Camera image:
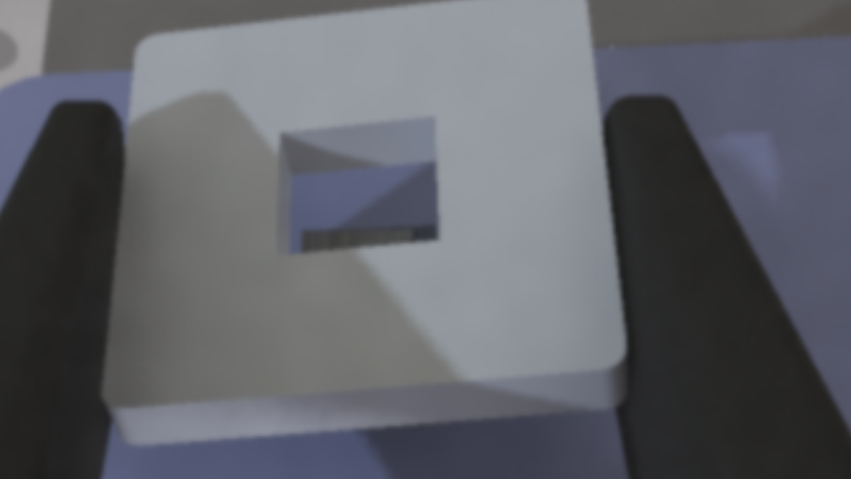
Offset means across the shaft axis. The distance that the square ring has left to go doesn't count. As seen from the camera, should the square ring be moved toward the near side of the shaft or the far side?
near
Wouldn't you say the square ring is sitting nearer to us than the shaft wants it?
No
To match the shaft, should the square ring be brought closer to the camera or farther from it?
Closer
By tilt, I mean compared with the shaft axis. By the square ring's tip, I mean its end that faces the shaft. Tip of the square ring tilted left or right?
Right
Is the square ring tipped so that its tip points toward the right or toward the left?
Its tip points toward the right.
